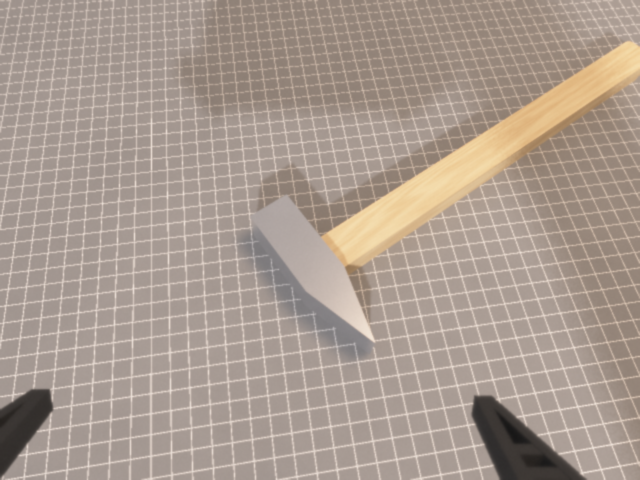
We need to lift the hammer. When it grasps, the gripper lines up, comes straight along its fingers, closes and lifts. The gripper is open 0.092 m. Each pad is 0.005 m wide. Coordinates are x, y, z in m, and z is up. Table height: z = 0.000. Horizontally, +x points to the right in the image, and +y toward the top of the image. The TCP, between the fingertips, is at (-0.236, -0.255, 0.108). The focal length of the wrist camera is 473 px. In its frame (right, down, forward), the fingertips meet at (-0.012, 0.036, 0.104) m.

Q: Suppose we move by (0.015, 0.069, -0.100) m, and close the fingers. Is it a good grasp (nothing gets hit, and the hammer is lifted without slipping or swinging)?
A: Yes

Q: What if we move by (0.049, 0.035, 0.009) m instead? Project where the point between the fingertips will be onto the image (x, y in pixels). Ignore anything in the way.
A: (477, 241)

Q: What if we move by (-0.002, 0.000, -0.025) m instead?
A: (263, 414)
